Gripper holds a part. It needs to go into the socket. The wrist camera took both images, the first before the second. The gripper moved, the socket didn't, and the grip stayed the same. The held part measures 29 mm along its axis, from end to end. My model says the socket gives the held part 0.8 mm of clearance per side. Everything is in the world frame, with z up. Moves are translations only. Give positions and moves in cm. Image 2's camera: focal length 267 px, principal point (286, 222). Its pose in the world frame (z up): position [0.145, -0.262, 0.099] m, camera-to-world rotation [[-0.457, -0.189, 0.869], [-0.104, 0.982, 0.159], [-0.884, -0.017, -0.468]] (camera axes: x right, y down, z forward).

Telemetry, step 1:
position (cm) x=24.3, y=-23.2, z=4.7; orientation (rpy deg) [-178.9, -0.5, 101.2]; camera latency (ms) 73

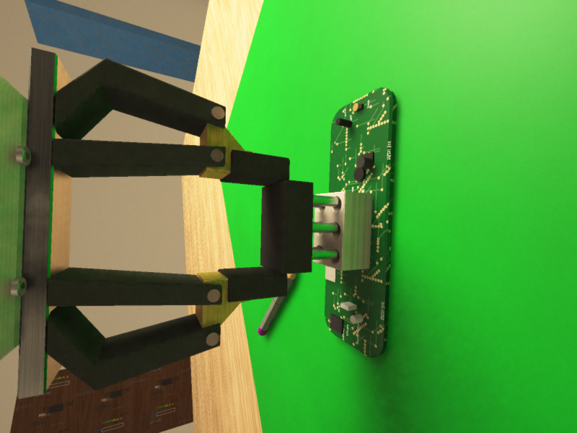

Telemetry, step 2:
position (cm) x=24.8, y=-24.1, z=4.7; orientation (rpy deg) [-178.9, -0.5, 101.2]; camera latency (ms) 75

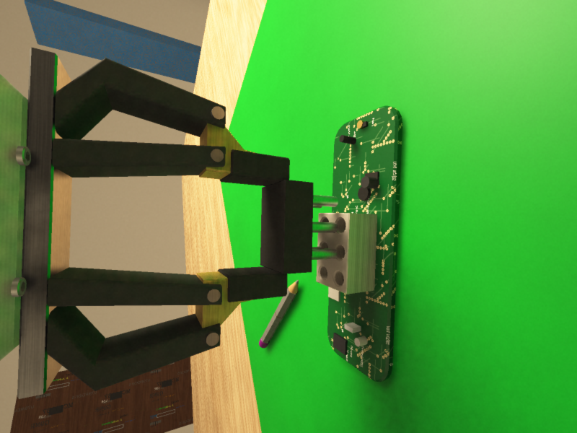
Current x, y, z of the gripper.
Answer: x=24.8, y=-24.1, z=4.7
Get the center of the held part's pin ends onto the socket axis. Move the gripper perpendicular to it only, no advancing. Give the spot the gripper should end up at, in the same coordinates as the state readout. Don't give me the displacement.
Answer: x=24.3, y=-23.1, z=4.7
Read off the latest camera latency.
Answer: 75 ms
